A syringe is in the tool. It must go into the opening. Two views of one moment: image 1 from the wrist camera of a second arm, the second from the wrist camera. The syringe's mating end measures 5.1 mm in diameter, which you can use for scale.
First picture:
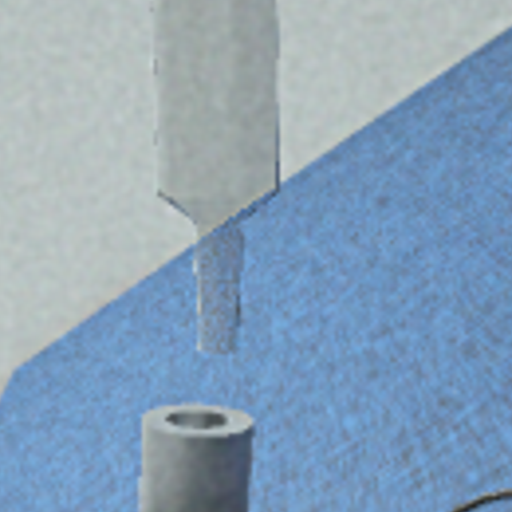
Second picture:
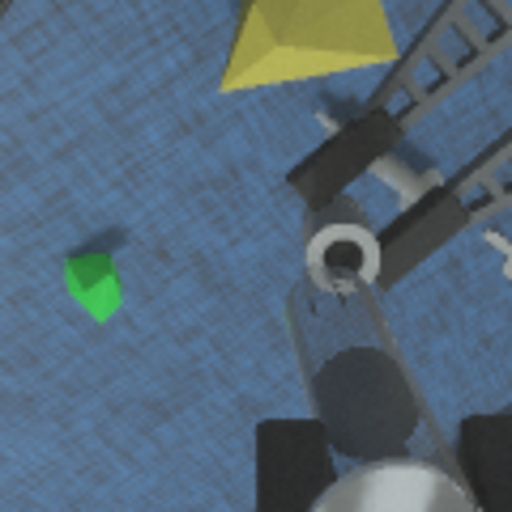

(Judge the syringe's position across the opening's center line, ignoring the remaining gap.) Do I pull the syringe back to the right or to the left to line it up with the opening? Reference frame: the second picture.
right
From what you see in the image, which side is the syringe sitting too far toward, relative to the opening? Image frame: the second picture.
The left
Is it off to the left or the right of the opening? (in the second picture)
left
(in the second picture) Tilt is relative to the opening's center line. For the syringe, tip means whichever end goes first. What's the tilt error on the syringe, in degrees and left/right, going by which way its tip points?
3° left
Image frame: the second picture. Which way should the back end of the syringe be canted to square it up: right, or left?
It should be canted left.
